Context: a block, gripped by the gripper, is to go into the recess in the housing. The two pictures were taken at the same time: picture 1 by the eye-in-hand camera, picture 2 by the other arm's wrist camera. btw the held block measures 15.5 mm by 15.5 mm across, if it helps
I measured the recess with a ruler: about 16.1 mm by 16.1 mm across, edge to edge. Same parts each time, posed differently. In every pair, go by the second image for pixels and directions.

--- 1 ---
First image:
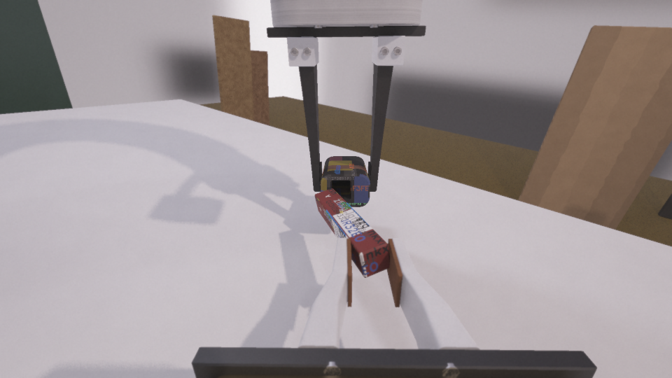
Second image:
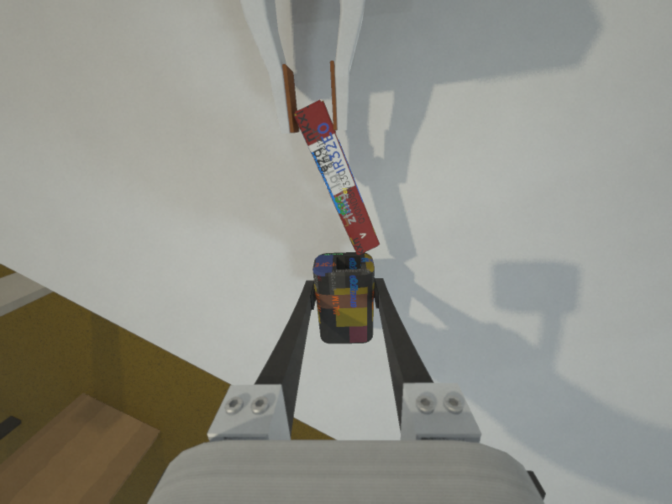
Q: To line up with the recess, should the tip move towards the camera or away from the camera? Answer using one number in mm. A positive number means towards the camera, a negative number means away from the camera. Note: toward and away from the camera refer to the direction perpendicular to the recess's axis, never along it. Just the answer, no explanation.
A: +5
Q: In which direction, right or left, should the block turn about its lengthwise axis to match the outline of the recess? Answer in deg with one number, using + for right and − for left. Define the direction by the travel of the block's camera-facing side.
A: -11
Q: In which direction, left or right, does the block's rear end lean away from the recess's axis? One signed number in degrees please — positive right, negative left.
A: -20
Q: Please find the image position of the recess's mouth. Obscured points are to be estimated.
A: (348, 262)

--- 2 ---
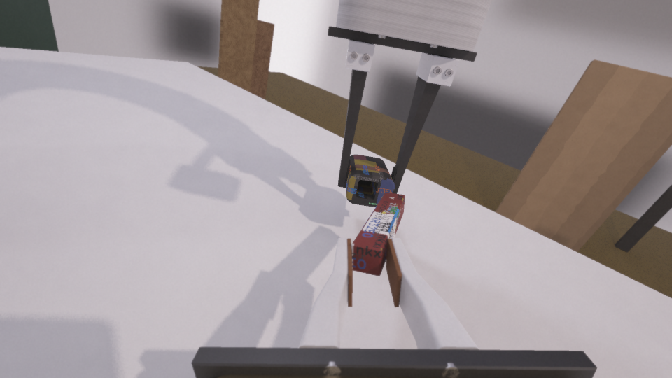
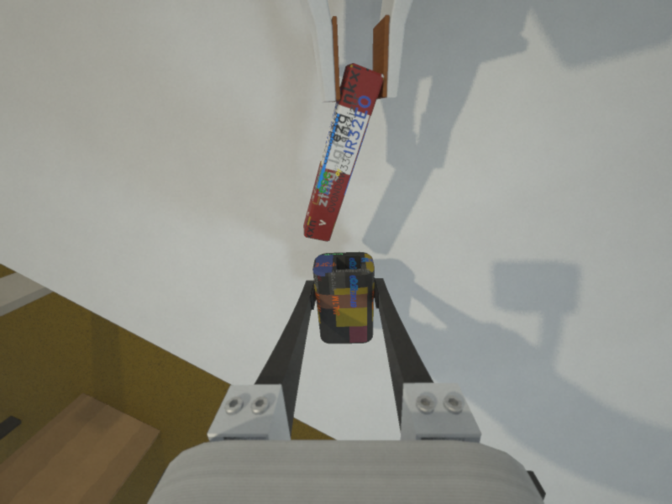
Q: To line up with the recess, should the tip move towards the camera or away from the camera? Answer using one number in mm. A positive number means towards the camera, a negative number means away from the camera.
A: -1
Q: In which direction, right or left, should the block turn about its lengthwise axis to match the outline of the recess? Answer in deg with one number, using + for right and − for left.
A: -10
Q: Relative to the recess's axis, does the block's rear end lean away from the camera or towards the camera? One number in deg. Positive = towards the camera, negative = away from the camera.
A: +3
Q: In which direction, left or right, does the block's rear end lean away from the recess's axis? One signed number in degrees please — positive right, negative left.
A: +20
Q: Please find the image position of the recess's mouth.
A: (348, 262)

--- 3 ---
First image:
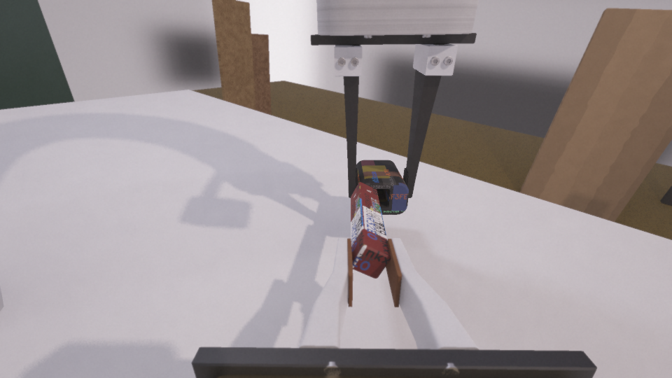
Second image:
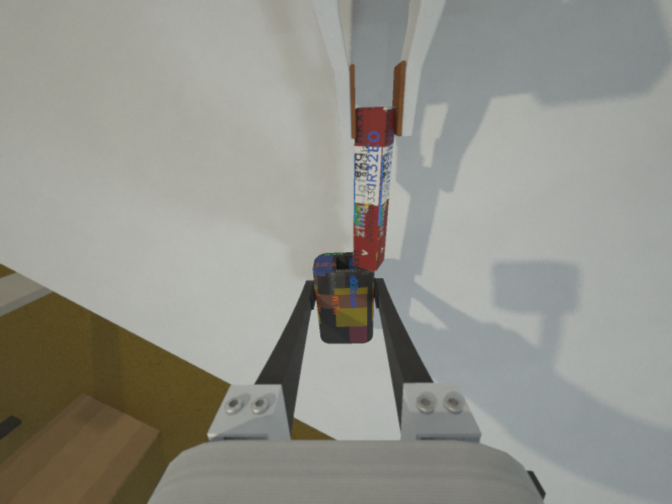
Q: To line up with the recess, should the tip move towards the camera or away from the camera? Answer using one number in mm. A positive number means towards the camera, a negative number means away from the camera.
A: -4
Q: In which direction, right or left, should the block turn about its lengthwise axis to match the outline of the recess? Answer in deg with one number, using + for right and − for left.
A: +26
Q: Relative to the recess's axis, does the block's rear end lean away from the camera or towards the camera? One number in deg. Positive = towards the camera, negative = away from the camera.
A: 0
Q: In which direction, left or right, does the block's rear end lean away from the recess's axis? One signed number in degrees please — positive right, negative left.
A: +2
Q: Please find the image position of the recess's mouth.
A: (348, 262)
